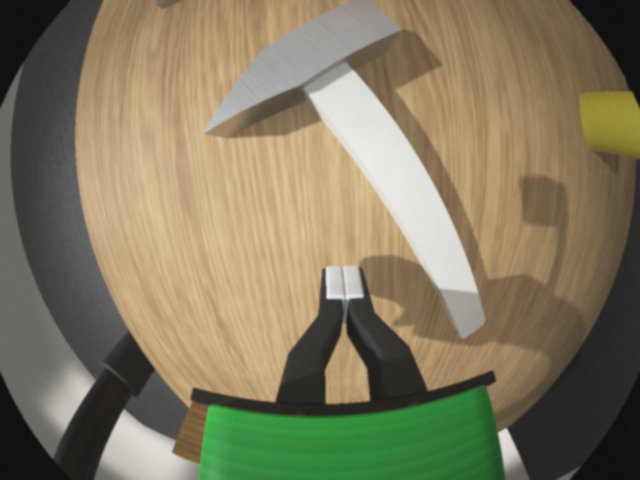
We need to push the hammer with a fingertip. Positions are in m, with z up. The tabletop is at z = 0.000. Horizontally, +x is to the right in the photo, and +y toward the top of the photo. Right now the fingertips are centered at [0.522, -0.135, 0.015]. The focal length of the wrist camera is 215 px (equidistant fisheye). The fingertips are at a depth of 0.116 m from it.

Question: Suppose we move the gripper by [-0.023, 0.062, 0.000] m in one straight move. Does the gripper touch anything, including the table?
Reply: No
